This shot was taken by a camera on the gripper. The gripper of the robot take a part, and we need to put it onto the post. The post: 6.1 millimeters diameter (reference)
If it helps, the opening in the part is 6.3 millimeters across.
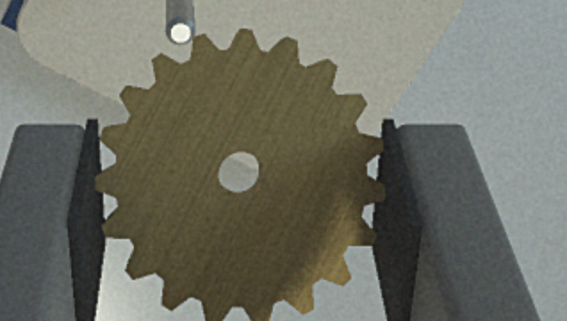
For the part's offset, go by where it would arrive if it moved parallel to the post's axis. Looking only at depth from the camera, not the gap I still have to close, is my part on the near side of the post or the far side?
It's on the far side.
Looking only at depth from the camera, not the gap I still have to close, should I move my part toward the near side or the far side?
Toward the near side.
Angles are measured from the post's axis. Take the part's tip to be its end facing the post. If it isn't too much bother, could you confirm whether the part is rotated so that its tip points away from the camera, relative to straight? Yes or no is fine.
Yes
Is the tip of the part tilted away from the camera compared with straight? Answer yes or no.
yes
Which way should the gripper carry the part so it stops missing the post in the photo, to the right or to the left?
It should carry it to the left.
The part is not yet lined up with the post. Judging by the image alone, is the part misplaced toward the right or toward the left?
Toward the right
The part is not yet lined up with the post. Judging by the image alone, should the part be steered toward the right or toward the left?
Toward the left
